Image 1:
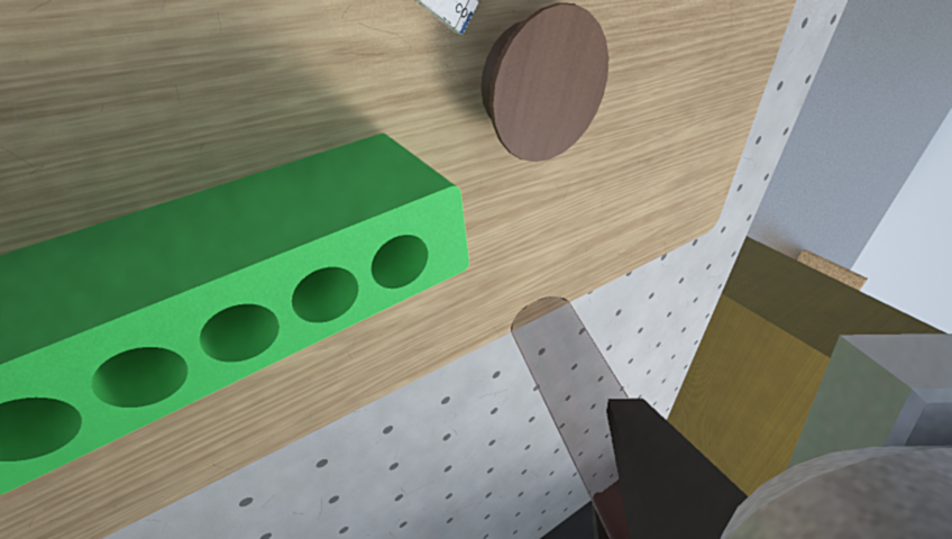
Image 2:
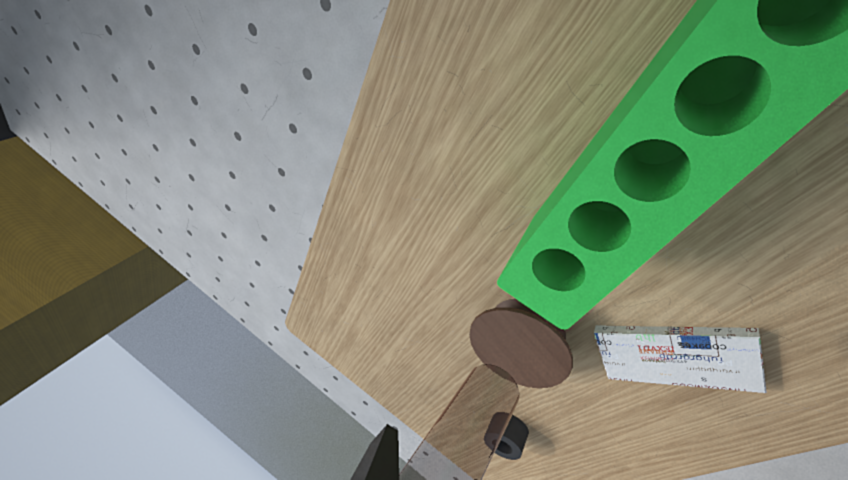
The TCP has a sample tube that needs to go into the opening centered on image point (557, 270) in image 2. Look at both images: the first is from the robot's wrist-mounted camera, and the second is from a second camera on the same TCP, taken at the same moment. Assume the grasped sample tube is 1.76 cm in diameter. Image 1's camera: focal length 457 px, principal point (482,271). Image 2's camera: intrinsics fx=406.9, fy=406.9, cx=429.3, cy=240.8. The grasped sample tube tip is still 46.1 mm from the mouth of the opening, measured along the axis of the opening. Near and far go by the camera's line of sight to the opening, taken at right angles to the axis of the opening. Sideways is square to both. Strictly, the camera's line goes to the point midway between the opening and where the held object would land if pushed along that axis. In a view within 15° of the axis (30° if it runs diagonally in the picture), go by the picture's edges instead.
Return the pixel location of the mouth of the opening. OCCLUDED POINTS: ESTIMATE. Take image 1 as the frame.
(400,262)
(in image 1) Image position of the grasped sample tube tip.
(539,316)
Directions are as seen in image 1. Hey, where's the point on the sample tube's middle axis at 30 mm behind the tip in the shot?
(594,417)
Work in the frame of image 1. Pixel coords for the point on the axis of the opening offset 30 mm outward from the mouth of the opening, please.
(448,316)
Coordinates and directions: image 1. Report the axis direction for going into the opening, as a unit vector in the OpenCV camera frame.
[-0.55, -0.50, 0.66]
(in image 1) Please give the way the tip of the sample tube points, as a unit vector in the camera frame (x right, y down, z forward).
[-0.33, -0.69, 0.64]
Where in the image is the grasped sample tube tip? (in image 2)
(494,386)
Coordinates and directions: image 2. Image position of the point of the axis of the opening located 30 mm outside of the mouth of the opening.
(536,323)
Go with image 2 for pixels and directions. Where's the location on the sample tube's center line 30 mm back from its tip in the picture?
(456,450)
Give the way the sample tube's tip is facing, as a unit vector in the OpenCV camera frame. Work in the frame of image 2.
[0.47, -0.27, 0.84]
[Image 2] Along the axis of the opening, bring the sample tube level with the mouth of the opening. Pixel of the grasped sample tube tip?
(533,298)
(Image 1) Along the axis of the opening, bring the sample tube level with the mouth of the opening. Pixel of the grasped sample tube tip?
(451,238)
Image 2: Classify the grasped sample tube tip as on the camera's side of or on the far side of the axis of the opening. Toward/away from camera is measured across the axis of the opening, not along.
far side
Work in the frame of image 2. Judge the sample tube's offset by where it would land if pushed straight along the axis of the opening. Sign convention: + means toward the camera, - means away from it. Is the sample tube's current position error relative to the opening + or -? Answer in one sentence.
The error is -.
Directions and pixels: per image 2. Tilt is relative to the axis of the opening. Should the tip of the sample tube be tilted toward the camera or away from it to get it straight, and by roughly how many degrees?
Toward the camera, 16°
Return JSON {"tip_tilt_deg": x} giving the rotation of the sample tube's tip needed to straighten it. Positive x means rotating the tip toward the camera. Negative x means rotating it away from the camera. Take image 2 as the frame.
{"tip_tilt_deg": 16}
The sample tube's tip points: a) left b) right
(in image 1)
b
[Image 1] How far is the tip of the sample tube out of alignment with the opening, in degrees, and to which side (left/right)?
17 degrees, right
